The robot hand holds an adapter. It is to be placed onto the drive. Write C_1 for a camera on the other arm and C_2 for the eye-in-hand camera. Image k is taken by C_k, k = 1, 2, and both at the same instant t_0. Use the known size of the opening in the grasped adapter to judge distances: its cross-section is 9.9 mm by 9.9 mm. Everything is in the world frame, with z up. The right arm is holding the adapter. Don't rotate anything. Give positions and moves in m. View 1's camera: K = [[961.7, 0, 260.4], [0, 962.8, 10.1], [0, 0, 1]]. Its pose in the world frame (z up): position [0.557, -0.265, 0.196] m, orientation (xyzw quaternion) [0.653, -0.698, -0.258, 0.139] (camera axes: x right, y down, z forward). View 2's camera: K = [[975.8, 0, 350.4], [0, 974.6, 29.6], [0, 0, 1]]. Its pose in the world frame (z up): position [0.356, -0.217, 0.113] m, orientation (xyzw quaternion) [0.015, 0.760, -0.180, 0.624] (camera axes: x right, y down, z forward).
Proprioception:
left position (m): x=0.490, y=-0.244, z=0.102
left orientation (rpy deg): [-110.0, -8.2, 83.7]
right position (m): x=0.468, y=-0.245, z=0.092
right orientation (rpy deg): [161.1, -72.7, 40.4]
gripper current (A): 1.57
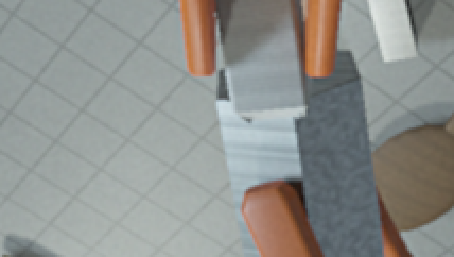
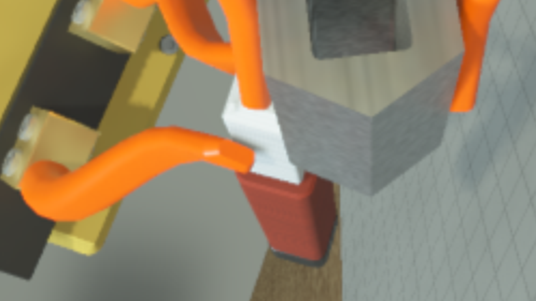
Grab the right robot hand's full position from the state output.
x=0.468, y=-0.245, z=0.092
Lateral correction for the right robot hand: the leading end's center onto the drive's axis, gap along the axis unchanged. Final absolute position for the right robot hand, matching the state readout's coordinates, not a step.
x=0.471, y=-0.246, z=0.105
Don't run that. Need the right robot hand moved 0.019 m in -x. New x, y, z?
x=0.449, y=-0.245, z=0.092
